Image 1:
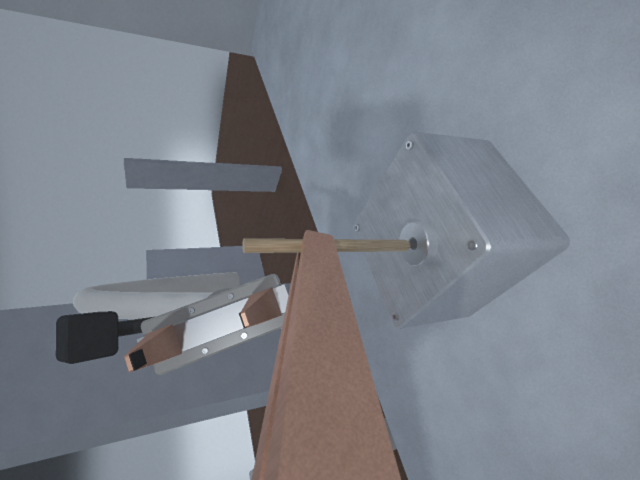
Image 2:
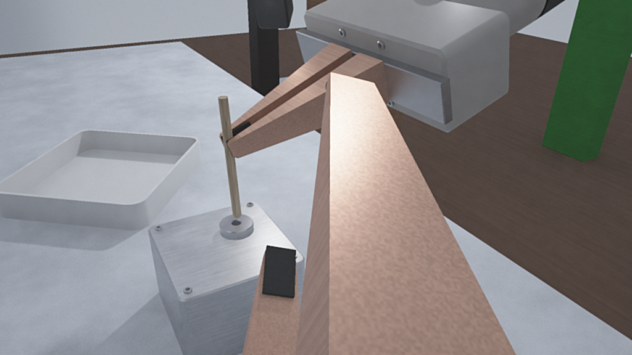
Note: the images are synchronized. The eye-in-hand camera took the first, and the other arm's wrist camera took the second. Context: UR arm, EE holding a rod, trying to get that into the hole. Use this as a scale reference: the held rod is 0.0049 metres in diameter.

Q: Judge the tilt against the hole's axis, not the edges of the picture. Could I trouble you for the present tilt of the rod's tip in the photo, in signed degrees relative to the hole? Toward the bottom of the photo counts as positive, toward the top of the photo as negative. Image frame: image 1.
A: +2°
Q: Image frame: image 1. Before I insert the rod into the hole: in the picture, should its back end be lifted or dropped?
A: Dropped
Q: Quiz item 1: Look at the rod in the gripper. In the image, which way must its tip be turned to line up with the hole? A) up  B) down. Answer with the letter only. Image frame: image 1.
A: A
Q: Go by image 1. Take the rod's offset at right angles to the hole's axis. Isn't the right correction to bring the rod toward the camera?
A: No
